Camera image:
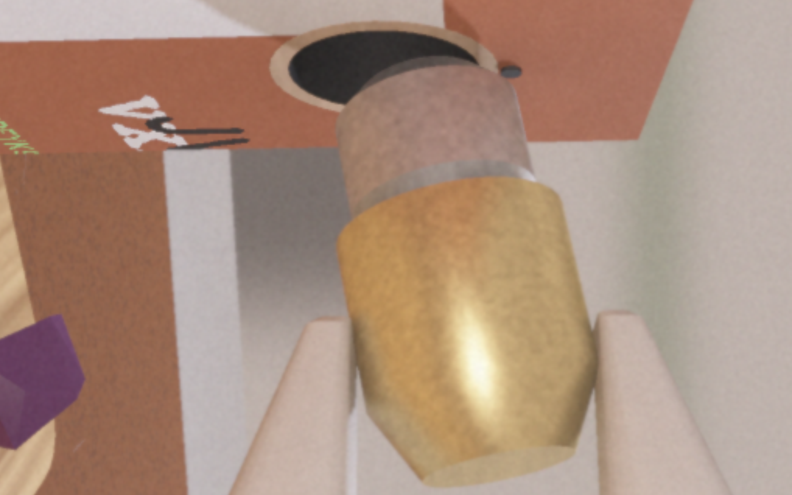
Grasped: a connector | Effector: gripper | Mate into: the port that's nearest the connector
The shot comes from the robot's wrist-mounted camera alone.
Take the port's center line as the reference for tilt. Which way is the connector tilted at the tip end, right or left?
Left
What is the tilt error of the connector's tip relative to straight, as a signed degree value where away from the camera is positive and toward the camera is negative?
+7°
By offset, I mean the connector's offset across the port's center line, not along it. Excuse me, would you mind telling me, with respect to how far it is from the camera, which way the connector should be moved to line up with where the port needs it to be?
Nearer the camera
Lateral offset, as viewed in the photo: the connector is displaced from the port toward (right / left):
Right
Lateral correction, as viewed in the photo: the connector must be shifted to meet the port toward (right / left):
Left
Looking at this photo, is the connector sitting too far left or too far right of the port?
It's sitting too far right.
